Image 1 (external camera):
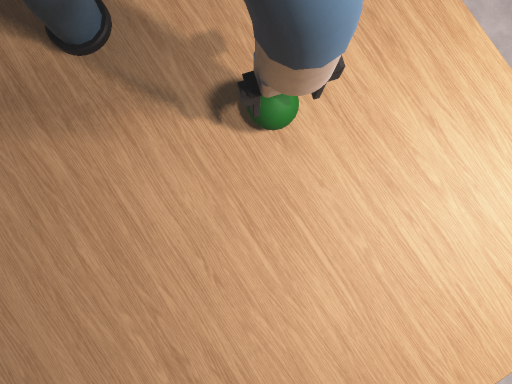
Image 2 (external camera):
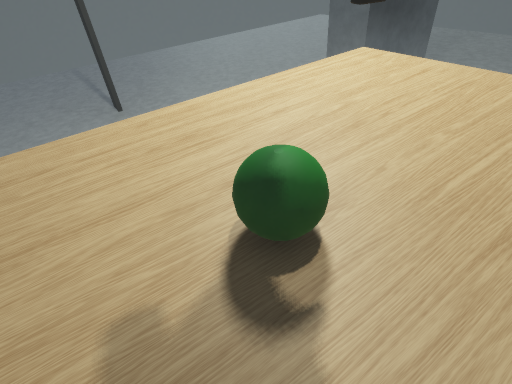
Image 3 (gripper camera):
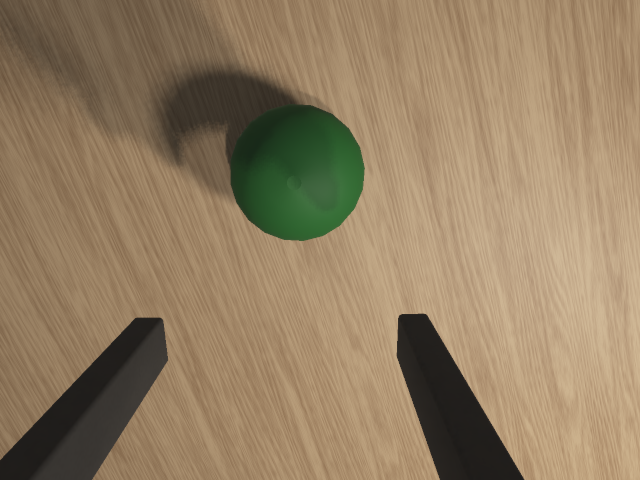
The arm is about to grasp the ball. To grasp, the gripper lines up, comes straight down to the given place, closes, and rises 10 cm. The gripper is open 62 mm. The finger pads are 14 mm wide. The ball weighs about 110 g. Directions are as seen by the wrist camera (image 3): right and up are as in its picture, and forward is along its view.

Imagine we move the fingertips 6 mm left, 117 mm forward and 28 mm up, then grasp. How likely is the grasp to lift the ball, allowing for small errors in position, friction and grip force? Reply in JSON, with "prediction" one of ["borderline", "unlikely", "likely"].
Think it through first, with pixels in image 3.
Open fingertips: (234, 238) and (346, 236)
Their height above the table: 35 mm
Way in: clear.
The fingers overlap it by 21 mm from their tips.
They only catch its edge, so the first finger pushes it aside.
Answer: {"prediction": "unlikely"}

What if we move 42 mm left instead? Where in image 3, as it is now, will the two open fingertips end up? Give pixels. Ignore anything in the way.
(11, 339) and (242, 336)

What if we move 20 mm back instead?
(132, 361) and (413, 357)
